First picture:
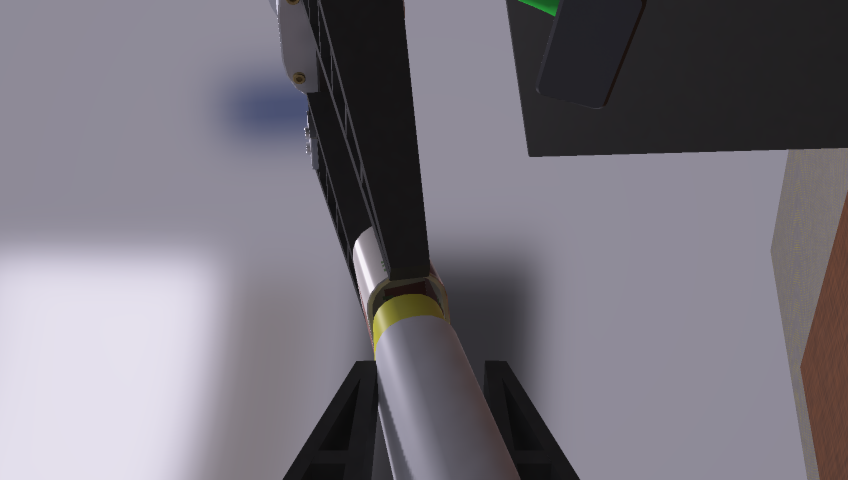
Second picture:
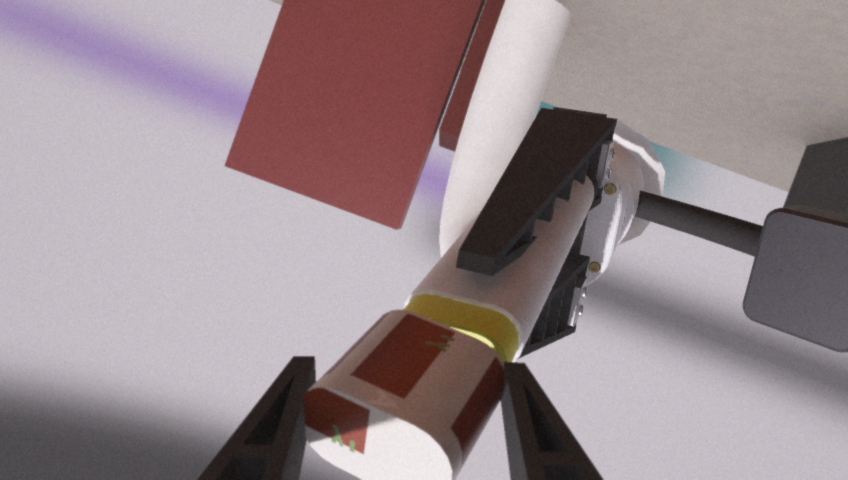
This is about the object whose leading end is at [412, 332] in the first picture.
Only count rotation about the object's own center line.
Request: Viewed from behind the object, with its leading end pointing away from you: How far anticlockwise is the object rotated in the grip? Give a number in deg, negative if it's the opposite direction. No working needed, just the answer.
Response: -7

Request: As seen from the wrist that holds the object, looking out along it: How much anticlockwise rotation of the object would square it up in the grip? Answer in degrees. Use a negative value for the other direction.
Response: 7

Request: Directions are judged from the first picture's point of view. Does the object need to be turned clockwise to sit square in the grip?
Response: Yes
